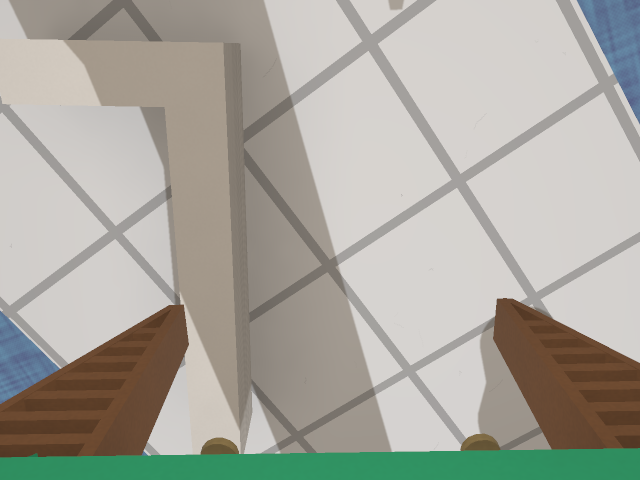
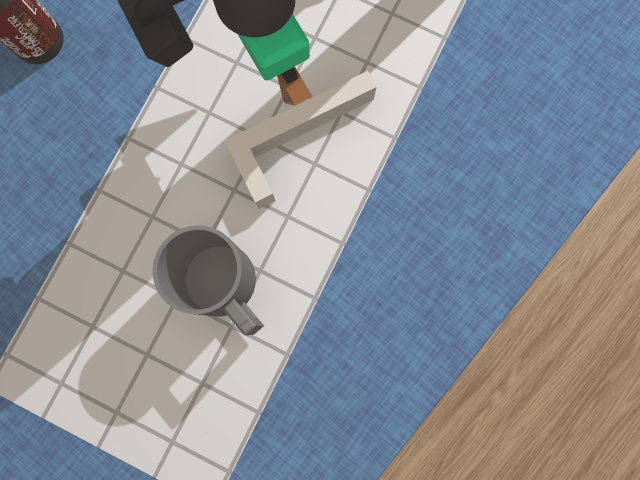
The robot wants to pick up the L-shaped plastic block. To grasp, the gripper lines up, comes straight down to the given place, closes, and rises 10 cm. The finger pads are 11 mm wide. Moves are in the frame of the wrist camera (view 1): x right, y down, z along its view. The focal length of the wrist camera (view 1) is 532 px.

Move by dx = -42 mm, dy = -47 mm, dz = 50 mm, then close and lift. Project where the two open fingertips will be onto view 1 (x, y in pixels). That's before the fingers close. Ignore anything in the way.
[100, 164] and [323, 158]

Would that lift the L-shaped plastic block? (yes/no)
yes

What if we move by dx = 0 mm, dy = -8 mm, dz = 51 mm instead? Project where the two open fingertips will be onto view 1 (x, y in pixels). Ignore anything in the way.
[223, 279] and [446, 275]

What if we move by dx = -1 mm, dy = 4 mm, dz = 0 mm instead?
[182, 342] and [490, 336]

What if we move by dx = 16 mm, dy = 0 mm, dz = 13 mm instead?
[255, 317] and [536, 311]

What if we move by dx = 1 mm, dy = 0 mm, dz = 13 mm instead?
[201, 317] and [481, 311]
